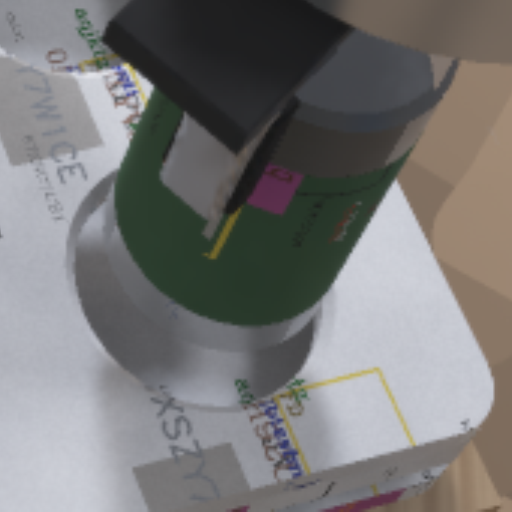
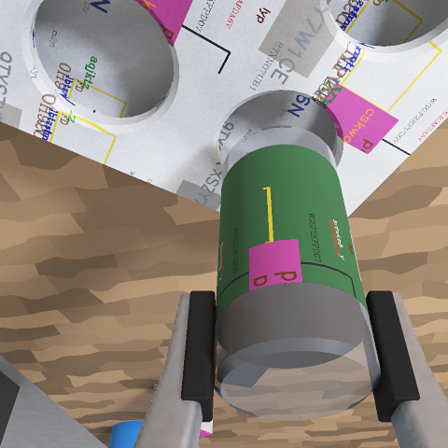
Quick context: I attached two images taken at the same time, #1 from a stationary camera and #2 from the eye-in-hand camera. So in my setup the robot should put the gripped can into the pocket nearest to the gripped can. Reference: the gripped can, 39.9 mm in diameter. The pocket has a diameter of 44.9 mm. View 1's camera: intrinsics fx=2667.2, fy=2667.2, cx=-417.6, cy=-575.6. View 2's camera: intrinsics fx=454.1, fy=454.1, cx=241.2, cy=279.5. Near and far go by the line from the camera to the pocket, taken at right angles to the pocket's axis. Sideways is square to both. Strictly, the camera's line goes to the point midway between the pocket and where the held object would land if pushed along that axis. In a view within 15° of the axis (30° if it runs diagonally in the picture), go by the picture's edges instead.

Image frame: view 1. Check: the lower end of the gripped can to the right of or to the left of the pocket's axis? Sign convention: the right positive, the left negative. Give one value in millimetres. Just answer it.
-0.6
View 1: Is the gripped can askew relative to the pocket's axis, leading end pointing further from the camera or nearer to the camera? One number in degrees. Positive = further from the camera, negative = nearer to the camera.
0.0
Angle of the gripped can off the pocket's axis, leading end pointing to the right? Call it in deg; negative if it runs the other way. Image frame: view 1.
+0.4
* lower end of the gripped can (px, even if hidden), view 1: [213, 246]
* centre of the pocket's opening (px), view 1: [200, 278]
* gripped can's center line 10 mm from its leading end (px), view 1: [226, 221]
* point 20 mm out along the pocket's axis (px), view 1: [226, 229]
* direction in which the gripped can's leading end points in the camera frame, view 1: [-0.05, 0.67, 0.74]
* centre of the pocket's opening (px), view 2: [277, 152]
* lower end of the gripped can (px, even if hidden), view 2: [278, 172]
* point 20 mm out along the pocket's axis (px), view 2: [280, 186]
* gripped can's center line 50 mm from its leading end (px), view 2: [287, 281]
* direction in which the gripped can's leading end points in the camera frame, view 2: [0.00, -0.77, 0.64]
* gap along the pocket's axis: 12.9 mm
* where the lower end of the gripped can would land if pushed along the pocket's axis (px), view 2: [276, 151]
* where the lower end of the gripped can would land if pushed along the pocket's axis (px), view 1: [196, 278]
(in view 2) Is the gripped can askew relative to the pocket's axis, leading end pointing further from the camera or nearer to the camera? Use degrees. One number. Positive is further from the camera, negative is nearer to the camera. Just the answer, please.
+0.4
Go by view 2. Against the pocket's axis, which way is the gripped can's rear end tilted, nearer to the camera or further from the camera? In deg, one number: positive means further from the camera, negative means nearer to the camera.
-0.4
